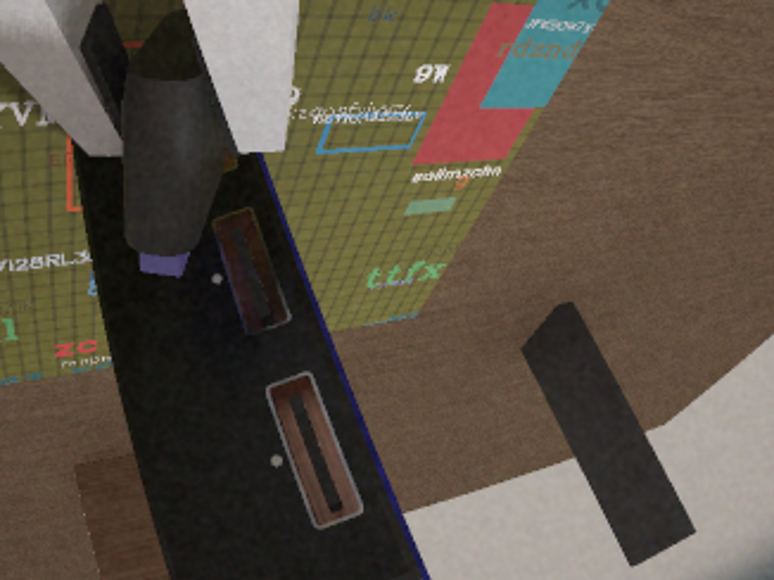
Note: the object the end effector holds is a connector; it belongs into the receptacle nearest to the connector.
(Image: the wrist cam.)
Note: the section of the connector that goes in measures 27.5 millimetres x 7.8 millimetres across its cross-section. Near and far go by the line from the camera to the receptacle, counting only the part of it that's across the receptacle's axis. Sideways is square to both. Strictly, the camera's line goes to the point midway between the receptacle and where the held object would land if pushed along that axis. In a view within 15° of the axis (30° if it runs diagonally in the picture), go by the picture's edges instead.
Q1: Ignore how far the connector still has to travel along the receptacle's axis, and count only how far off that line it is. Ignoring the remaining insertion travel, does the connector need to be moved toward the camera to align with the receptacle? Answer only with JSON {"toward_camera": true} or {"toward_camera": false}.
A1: {"toward_camera": true}
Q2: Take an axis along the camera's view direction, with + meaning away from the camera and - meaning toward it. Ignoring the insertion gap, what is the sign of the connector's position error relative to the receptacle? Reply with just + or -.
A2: +
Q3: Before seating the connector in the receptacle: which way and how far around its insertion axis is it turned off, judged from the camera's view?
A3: clockwise 22.8°
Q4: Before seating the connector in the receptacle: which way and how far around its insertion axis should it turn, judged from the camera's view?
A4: counterclockwise 22.8°
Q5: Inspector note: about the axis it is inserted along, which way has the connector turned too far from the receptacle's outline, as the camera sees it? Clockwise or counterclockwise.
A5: clockwise
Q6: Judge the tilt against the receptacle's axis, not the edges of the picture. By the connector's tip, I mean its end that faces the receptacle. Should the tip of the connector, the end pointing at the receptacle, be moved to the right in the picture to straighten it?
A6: Yes
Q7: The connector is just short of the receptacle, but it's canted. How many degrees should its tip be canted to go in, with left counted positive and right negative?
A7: -21.4°
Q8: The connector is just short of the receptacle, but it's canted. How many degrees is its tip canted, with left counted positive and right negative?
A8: +21.4°
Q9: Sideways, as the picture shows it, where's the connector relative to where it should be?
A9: Too far left
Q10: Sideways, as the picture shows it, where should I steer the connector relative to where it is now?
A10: Further right
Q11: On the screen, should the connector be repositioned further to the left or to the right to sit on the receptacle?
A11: It should be repositioned further to the right.
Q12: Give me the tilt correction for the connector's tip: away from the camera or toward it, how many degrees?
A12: Away from the camera, 15.6°
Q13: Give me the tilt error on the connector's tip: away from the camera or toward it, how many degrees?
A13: Toward the camera, 15.6°
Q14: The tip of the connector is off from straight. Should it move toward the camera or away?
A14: away
